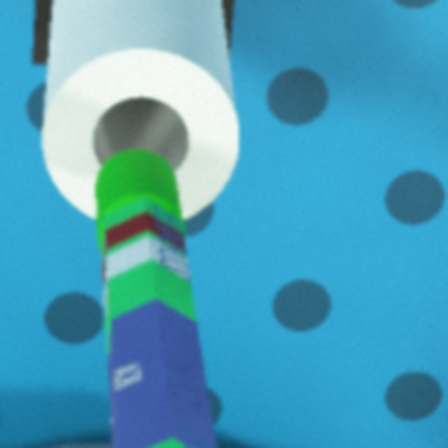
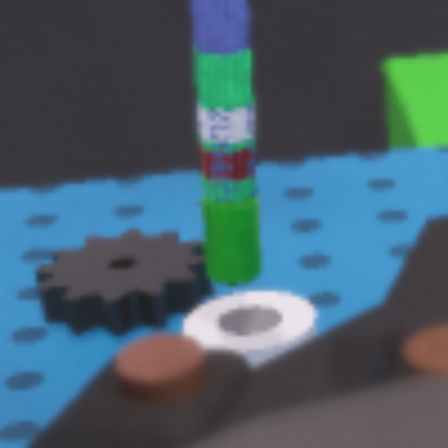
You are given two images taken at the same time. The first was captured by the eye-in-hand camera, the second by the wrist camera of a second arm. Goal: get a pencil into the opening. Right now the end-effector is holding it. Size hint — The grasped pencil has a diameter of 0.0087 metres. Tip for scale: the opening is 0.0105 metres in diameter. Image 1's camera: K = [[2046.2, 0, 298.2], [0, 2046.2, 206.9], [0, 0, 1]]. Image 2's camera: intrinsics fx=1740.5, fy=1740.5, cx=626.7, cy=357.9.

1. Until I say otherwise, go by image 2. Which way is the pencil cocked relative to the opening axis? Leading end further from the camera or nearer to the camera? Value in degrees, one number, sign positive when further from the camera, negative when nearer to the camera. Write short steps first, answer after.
If it were straight, the pencil would be seen about 65° from end-on
It's seen about 66° from end-on
Its rear end leans 66 - 65 = 1° further from the camera, so its leading end points nearer to the camera
Answer: -1
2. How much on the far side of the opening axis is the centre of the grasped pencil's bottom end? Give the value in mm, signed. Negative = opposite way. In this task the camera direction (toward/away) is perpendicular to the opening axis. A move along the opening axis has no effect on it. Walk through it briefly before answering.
Image 2: leading end at [234, 277], opening at [249, 320]
Image 1: leading end at [135, 184], opening at [141, 141]
Let g be the gap along the axis, d the offset away from image 2's camera, and s the offset to the right in image 2
s ≈ -1.4 mm
In image 2 it looks 7.0 mm out along the axis: 0.9 g + 0.44 d = 7.0
In image 1 it looks 4.5 mm out along the axis: 0.41 g - 0.63 d - 0.66 s = 4.5
Solving: g = 8.0 mm, d = -0.5 mm
Answer: -0.5
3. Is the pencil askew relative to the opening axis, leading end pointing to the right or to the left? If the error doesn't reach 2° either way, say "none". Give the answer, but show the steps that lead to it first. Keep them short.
Leading end at [234, 277]
30 mm back along its center line: [224, 95]
If it were straight, that would be at [211, 97]
The difference has a component of 13.4 px to the right
At about 6.8 px/mm, that's 13.4 / 6.8 = 2.0 mm
Its rear end leans asin(2.0 / 30) = 4° that way, so its leading end points to the left
Answer: left
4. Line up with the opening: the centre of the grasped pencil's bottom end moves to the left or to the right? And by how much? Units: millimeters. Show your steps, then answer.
Leading end at [234, 277], opening at [249, 320]
Gap along the axis ≈ 8.1 mm
Pushed straight in, it lands at [240, 322]
Its miss has a component of 9.2 px to the left
Scale that way ≈ 6.36 px/mm
Offset = 9.2 / 6.36 = 1.4 mm
Answer: 1.4 mm right
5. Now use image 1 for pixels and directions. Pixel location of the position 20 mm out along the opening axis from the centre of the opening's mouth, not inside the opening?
[143, 223]
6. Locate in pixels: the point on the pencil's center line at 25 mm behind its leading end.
[146, 284]
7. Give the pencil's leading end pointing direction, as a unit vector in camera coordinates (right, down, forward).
[-0.11, -0.38, 0.92]
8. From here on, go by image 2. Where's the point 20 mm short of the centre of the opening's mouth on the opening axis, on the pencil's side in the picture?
[234, 205]
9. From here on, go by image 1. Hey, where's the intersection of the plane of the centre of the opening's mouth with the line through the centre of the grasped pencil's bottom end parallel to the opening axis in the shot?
[135, 152]
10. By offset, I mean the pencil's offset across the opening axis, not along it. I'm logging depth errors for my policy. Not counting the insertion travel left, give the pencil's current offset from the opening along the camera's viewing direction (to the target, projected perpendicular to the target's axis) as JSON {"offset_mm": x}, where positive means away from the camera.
{"offset_mm": 1.3}
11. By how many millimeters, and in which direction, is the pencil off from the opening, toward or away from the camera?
1.3 mm away from the camera
